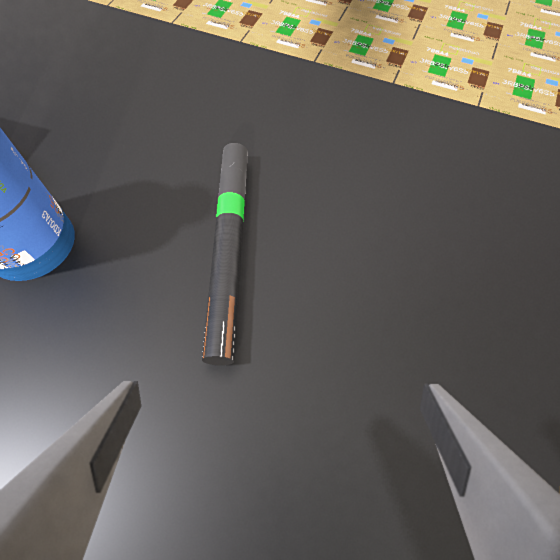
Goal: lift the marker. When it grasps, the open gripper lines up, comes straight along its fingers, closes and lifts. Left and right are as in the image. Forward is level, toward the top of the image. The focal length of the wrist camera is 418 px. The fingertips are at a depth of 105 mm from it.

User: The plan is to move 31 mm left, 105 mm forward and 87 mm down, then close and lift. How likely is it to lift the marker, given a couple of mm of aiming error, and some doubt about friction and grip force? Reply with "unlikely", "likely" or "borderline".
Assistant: unlikely
